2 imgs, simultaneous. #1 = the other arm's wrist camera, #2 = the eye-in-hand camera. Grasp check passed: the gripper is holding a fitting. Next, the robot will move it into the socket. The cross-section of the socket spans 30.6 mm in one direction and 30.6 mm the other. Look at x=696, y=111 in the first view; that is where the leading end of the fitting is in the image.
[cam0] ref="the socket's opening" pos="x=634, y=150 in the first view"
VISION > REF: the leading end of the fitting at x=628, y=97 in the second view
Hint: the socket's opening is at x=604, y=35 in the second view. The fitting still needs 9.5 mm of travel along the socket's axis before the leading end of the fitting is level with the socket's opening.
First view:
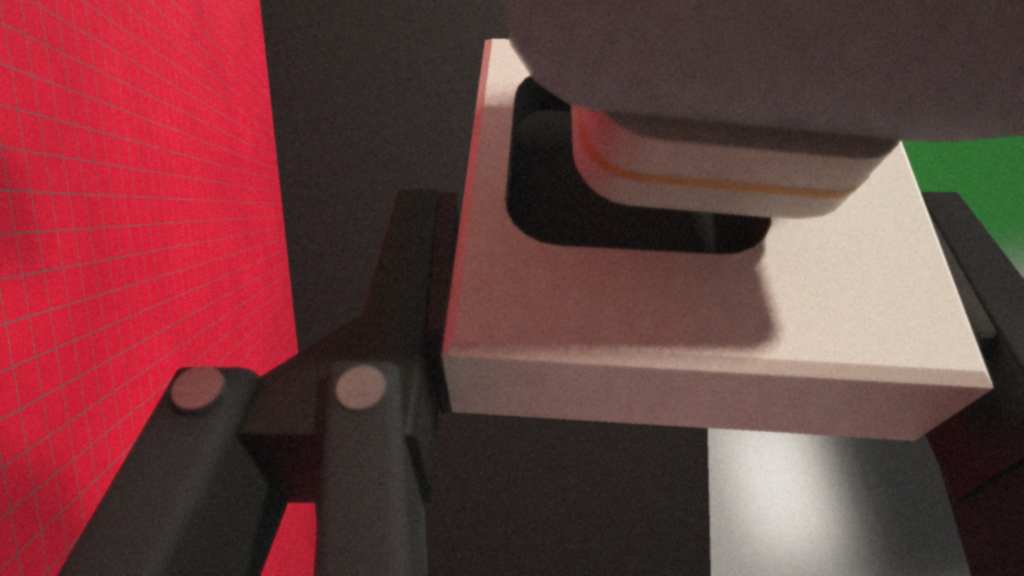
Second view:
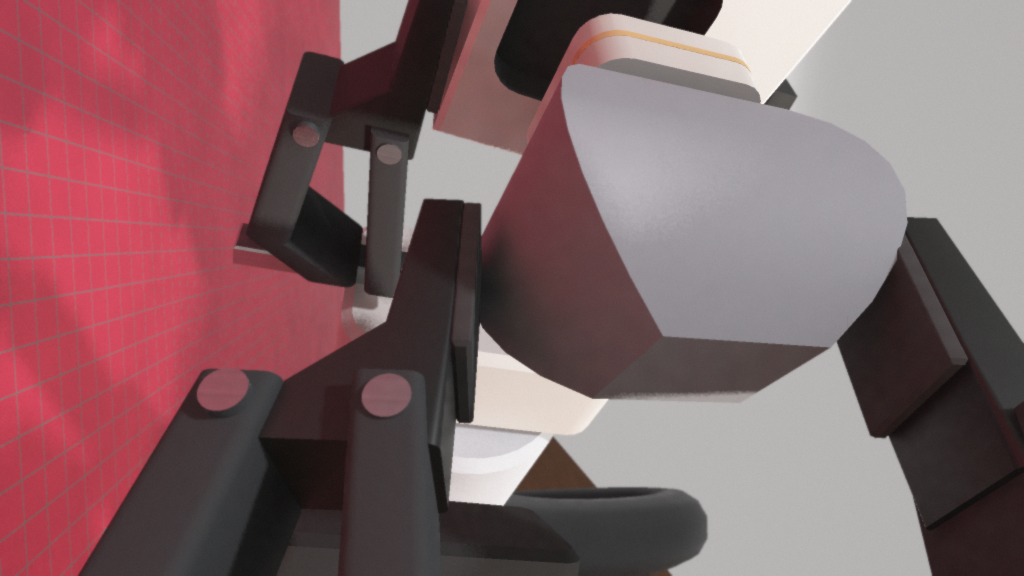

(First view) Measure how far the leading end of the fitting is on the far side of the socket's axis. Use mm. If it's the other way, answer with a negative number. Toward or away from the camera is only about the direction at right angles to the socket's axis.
-2.1
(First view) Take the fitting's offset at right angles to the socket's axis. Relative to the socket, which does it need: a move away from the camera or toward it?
away
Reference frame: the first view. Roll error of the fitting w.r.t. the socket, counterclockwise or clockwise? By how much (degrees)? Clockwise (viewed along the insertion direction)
Counterclockwise, 3°
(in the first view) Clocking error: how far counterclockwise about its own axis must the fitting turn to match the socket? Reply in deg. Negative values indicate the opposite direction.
-3
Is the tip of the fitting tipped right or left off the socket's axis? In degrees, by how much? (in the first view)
Left, 7°
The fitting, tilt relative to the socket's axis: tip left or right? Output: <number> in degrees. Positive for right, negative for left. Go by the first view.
-7
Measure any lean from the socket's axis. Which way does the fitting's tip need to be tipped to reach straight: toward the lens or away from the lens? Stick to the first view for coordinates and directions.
Toward the lens, by 2°.
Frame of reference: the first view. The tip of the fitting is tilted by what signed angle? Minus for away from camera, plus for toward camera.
-2°
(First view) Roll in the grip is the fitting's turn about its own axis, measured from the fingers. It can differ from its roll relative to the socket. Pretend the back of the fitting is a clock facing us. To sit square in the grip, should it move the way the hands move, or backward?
It should move backward, 18°.
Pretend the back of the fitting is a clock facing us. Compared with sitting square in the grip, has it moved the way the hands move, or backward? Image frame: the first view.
It has moved the way the hands move, 18°.
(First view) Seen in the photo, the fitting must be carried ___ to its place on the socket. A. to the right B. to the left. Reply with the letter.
B
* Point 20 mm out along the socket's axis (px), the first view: x=668, y=0
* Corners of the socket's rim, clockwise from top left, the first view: x=517, y=64, x=743, y=74, x=780, y=257, x=501, y=242
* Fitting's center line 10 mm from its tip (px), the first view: x=735, y=34
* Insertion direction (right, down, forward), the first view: [0.00, 0.55, 0.84]
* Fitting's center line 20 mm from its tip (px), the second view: x=656, y=195
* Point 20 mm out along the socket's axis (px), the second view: x=620, y=113
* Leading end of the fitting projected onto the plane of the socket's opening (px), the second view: x=620, y=62
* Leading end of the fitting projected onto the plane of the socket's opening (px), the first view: x=676, y=172
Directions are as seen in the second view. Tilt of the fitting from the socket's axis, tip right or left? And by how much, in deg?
Left, 3°
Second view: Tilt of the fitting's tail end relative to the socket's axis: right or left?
Right
